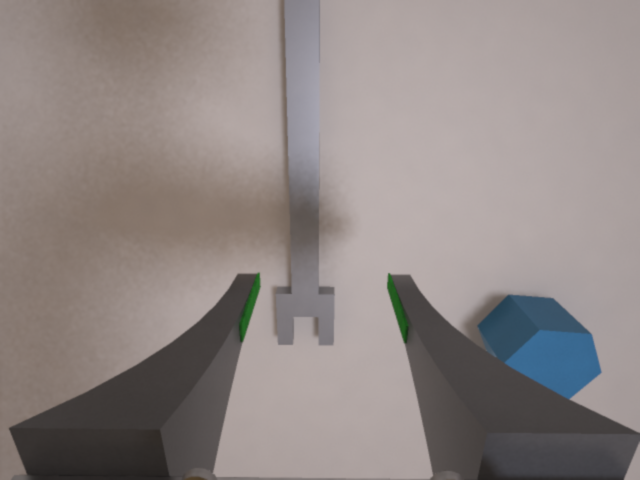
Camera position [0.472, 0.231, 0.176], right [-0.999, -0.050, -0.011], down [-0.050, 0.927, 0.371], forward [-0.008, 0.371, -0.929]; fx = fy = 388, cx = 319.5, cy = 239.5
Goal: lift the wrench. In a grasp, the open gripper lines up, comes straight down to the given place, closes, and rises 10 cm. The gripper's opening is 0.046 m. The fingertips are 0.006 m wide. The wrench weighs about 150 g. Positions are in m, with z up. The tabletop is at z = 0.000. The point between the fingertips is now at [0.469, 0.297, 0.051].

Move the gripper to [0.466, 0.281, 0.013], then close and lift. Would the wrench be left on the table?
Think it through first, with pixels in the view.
Open fingertips: [281, 207] and [386, 207]
Their height above the table: 0.013 m
Way in: clear.
Between the pads: nothing. They close 0.005 m short of it.
Answer: Yes
